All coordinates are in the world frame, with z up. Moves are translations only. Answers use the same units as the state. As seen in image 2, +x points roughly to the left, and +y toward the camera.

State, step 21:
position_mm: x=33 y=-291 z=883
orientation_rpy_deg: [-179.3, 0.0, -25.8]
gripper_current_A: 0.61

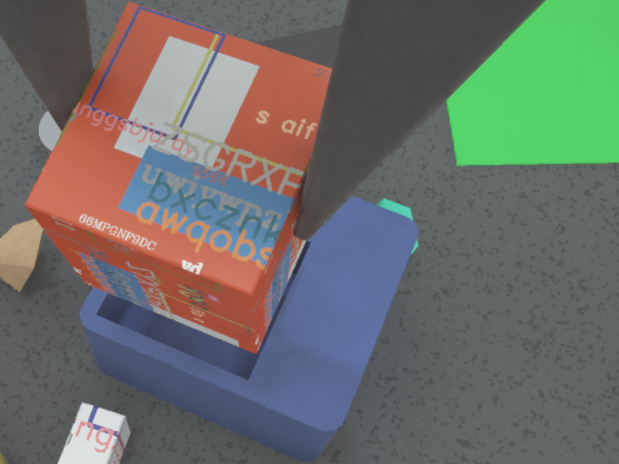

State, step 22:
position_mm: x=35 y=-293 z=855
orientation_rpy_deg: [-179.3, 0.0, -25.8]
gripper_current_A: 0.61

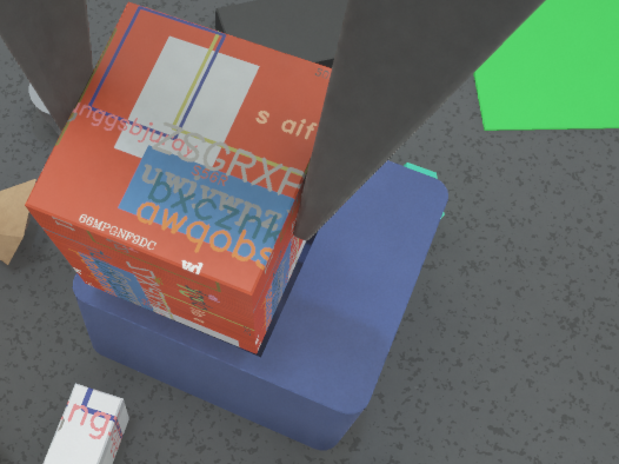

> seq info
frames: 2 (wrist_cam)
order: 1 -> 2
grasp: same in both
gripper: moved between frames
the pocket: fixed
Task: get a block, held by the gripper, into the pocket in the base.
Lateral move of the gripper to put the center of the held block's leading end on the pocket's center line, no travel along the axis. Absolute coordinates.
x=33 y=-297 z=855

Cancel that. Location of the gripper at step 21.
x=33 y=-291 z=883

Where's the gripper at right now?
x=35 y=-293 z=855
